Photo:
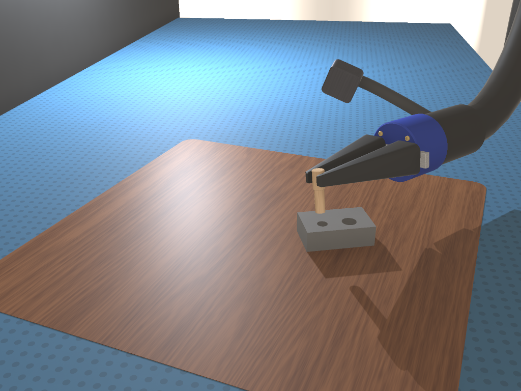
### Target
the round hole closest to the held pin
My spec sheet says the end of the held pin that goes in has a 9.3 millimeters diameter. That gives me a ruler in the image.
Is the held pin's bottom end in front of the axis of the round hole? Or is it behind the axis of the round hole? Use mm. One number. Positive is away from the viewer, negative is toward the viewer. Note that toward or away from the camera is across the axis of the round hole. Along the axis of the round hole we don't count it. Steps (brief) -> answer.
Tip at (320, 211), round hole at (322, 223)
Gap along the axis ≈ 14.0 mm
Pushed straight in, it lands at (319, 225)
Its miss has a component of 1.4 px toward the viewer
Scale that way ≈ 0.52 px/mm
Offset = 1.4 / 0.52 = 2.7 mm
Final answer: -2.7

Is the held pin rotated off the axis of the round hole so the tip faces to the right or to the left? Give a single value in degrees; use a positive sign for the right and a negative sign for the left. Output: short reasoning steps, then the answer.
Tip at (320, 211)
30 mm back along its center line: (318, 180)
If it were straight, that would be at (321, 182)
The difference has a component of 3.2 px to the left
At about 1.11 px/mm, that's 3.2 / 1.11 = 2.9 mm
Its top leans asin(2.9 / 30) = 6° that way, so its tip points to the right
Final answer: 6

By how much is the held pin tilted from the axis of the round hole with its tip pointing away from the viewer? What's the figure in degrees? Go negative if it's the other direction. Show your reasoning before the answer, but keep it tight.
Tip at (320, 211)
30 mm back along its center line: (318, 180)
If it were straight, that would be at (321, 182)
The difference has a component of 1.4 px away from the viewer
At about 0.46 px/mm, that's 1.4 / 0.46 = 3.0 mm
Its top leans asin(3.0 / 30) = 6° that way, so its tip points toward the viewer
Final answer: -6

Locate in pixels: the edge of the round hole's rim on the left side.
(316, 223)

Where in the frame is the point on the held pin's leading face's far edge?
(320, 209)

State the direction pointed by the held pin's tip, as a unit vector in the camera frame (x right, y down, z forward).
[0.09, 0.94, 0.33]
